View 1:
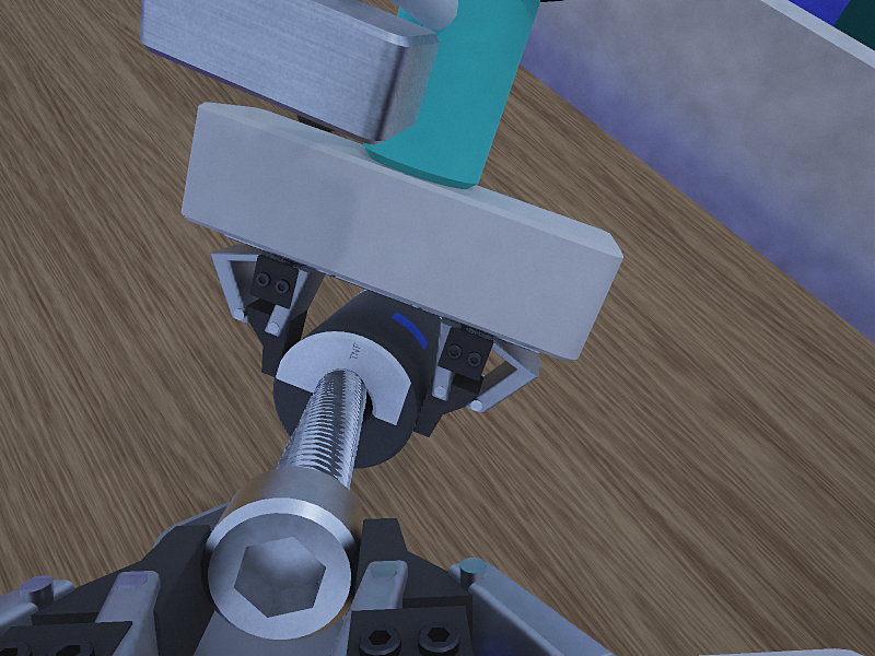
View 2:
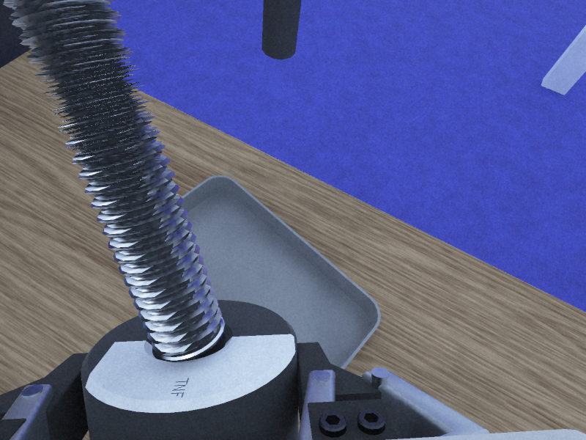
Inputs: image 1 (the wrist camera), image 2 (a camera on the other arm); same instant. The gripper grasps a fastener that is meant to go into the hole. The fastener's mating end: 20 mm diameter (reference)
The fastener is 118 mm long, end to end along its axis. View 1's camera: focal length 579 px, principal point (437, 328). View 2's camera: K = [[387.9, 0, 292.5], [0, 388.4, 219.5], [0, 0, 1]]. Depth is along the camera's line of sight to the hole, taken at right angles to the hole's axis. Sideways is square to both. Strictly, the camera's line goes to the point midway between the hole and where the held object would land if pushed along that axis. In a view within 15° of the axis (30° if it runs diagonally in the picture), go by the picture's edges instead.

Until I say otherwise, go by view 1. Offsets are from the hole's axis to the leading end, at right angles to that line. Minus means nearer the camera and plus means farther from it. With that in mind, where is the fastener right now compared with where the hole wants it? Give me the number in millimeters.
-7 mm
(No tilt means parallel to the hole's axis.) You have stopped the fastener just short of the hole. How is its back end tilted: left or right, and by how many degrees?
Right, 6.9°
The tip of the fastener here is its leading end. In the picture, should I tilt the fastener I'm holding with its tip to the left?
No
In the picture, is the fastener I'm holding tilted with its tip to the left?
Yes
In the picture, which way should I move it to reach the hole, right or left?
right
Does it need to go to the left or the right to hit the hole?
right
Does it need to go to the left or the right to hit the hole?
right
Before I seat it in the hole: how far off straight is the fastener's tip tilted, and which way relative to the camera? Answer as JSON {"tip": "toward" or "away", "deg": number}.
{"tip": "away", "deg": 14.2}
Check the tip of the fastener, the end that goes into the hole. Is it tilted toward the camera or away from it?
Away from it
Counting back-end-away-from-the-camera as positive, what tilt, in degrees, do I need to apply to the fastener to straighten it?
14.2 degrees
